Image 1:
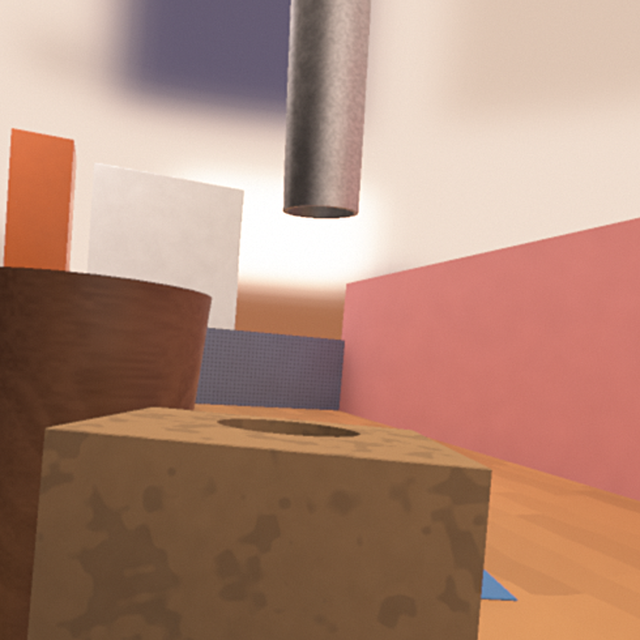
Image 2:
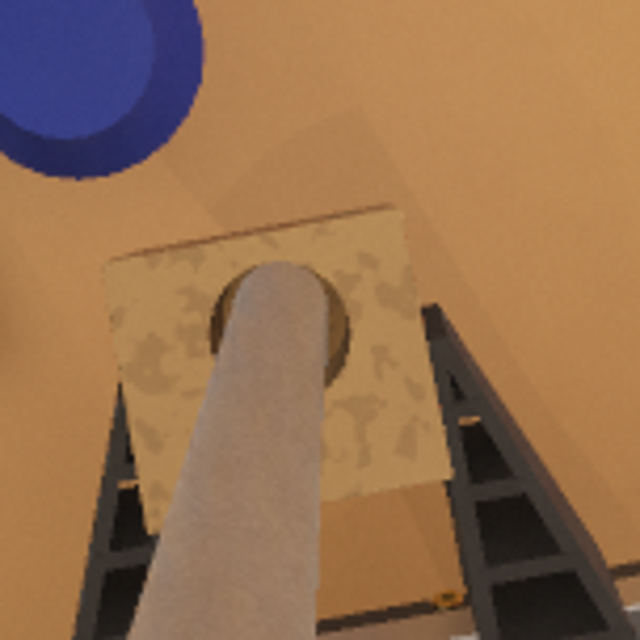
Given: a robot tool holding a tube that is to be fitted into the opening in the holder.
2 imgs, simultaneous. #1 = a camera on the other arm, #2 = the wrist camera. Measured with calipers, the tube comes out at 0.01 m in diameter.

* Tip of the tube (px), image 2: (280, 307)
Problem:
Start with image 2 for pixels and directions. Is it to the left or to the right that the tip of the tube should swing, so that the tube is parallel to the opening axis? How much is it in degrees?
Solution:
Left, 1 degree
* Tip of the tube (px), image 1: (320, 212)
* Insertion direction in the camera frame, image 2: [0.05, 0.14, 0.99]
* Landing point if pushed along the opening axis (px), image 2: (285, 292)
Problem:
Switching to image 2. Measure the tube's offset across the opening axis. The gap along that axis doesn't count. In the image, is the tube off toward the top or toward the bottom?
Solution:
Top
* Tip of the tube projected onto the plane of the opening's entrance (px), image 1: (302, 424)
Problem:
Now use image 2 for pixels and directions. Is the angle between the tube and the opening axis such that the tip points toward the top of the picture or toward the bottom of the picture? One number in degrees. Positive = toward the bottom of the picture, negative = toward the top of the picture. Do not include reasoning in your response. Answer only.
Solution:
-7
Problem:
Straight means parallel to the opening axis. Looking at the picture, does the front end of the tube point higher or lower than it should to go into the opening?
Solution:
higher
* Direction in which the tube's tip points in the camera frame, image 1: [-0.04, 0.99, 0.12]
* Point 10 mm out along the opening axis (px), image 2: (277, 340)
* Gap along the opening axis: 28 mm
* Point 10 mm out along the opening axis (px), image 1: (295, 345)
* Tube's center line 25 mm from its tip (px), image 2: (271, 360)
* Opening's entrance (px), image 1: (288, 427)
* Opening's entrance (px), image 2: (279, 333)
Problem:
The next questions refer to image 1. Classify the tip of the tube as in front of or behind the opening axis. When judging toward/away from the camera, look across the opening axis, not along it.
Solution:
Behind
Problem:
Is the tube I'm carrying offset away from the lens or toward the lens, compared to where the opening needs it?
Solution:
It's offset away from the lens.
